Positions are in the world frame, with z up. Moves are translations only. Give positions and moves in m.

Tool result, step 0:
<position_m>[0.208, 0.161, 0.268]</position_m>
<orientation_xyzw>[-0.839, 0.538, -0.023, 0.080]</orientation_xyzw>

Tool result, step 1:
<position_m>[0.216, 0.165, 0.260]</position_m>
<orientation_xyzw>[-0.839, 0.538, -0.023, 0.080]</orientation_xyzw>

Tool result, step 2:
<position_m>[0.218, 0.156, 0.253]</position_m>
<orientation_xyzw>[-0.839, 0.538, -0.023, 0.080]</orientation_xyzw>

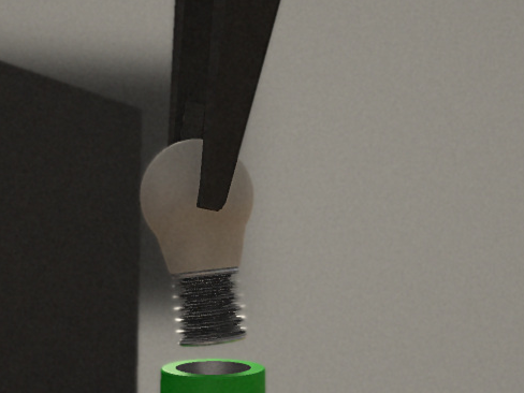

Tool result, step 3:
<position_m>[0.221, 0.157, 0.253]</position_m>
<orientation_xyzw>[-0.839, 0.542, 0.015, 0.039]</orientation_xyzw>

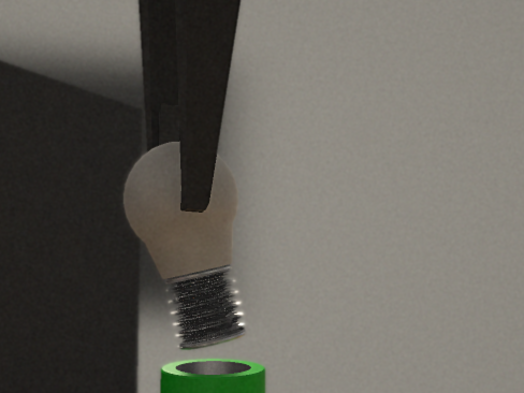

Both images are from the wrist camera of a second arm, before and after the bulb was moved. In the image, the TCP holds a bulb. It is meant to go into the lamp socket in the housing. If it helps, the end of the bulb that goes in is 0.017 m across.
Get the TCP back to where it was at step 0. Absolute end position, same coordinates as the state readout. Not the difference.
[0.208, 0.161, 0.268]
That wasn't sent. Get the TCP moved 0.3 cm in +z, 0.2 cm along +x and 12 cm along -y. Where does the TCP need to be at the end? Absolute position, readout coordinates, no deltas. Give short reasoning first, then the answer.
Now at [0.221, 0.157, 0.253]
Move by [0.002, -0.120, 0.003]
x: 0.221 + 0.002 = 0.223
y: 0.157 - 0.120 = 0.037
z: 0.253 + 0.003 = 0.256
Answer: [0.223, 0.037, 0.256]
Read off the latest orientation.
[-0.839, 0.542, 0.015, 0.039]
